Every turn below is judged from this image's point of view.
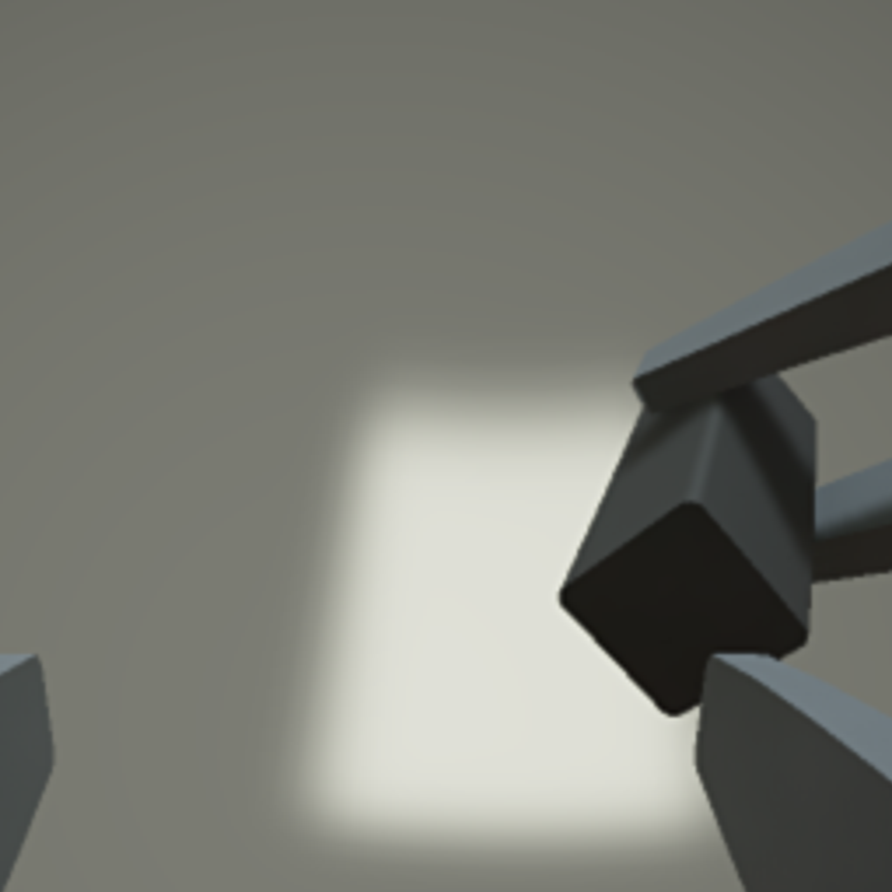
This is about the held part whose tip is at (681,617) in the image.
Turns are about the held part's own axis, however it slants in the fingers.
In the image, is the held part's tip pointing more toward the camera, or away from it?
Toward
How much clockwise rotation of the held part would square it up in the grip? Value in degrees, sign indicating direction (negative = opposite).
15.7
